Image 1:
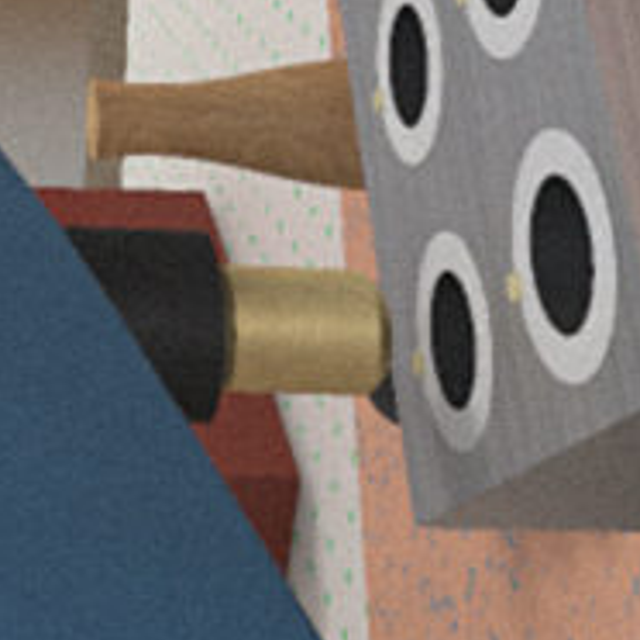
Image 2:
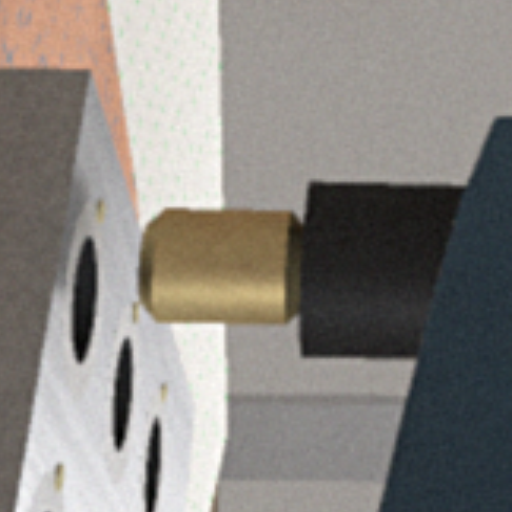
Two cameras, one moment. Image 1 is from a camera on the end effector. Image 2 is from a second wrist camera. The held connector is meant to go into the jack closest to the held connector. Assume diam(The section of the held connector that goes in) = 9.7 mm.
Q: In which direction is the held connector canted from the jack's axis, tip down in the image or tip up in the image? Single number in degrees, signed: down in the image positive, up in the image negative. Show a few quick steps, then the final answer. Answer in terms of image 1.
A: Tip at [379, 333]
10 mm back along its center line: [254, 328]
If it were straight, that would be at [254, 330]
The difference has a component of 2.7 px up in the image
At about 13.07 px/mm, that's 2.7 / 13.07 = 0.2 mm
Its rear end leans asin(0.2 / 10) = 1° that way, so its tip points down in the image
Answer: 1
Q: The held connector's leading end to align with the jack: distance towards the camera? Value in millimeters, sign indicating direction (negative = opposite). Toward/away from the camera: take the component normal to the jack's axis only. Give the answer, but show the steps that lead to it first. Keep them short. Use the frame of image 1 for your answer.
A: Image 1: tip at [379, 333], jack at [452, 339]
Image 2: tip at [144, 264], jack at [84, 299]
Let g be the gap along the axis, d the offset away from image 1's camera, and s the offset downward in image 1
s ≈ -0.4 mm
In image 1 it looks 5.5 mm out along the axis: 0.94 g + 0.33 d = 5.5
In image 2 it looks -3.0 mm across the axis (down is positive): -0.8 d - 0.6 s = -3.0
Solving: g = 4.4 mm, d = 4.0 mm
Answer: 4.0
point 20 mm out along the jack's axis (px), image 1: [195, 334]
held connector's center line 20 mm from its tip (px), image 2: [374, 269]
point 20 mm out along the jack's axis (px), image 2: [320, 301]
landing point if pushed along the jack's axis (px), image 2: [93, 263]
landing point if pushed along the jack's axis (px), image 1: [434, 334]
